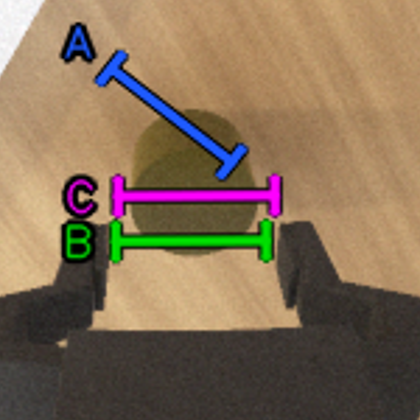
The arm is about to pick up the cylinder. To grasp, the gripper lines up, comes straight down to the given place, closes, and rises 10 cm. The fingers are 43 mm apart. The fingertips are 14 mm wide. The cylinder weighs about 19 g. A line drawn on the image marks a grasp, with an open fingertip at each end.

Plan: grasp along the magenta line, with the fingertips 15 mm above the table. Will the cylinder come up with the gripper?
Yes.
